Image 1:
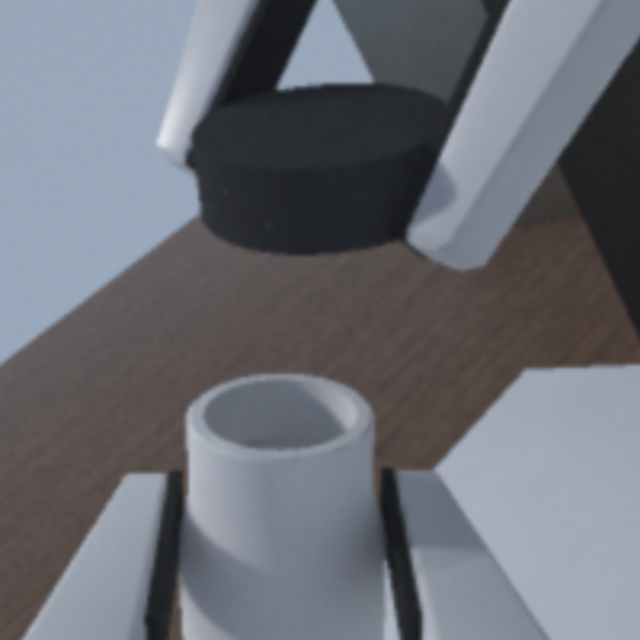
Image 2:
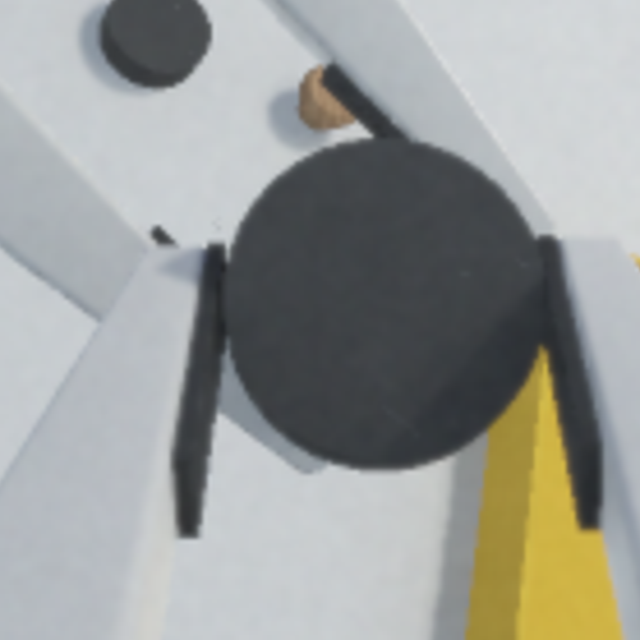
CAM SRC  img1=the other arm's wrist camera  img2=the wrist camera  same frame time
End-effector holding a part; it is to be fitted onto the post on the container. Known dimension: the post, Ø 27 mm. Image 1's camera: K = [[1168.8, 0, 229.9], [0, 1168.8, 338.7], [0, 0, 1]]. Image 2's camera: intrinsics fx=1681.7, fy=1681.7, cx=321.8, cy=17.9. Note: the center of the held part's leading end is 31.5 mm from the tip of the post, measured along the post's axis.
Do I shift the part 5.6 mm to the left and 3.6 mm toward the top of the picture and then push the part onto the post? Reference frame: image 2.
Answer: Not yet. That move goes the wrong way. Swing the part's tail end 6° toward the bottom of the picture, pivoting on its leading end. Move the part 5.6 mm to the right and 3.6 mm toward the top of the picture. Then slide it straight on.
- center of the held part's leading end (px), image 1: (325, 203)
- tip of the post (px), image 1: (279, 412)
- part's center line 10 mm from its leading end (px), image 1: (320, 130)
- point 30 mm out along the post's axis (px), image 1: (276, 212)
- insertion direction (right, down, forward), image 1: [0.03, 0.92, 0.40]
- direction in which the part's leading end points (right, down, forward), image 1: [0.11, 0.87, 0.47]
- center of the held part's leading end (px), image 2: (379, 314)
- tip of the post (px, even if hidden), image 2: (407, 302)
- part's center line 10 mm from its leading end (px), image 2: (384, 296)
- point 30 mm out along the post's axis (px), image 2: (429, 281)
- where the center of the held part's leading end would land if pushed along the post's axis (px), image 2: (363, 331)
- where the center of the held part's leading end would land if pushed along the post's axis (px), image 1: (325, 416)
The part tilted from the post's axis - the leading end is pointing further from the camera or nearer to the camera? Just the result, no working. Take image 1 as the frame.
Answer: further
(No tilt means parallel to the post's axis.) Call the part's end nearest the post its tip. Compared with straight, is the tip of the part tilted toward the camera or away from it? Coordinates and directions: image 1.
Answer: The tip is tilted 5° away from the camera.
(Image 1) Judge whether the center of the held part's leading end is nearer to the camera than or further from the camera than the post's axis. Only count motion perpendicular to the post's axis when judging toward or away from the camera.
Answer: nearer
